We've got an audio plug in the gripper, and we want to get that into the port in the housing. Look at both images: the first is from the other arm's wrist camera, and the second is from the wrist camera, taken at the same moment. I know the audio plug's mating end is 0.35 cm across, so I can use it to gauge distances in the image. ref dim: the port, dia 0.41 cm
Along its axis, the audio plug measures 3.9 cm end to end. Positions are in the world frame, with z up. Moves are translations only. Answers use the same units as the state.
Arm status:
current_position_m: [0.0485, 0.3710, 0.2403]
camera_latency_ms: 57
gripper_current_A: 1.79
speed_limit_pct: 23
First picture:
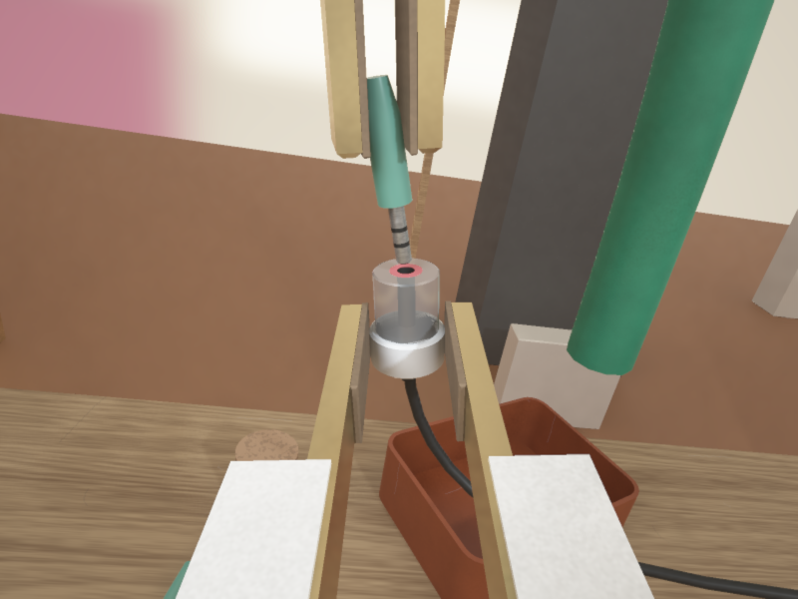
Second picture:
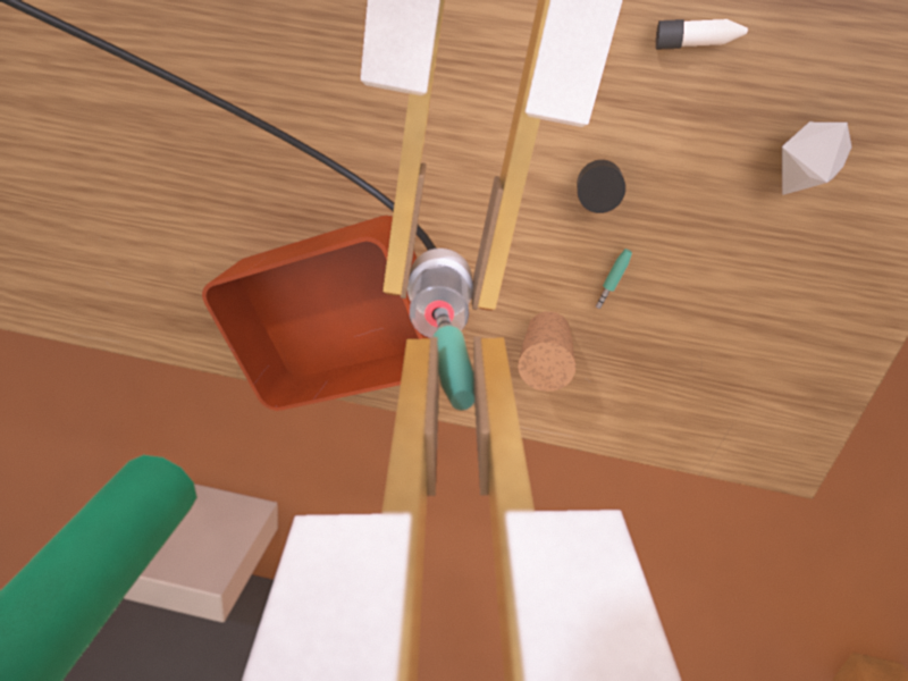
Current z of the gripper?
0.2403 m
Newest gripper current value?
1.79 A
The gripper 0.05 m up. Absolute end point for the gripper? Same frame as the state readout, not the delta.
[0.0485, 0.3710, 0.2903]
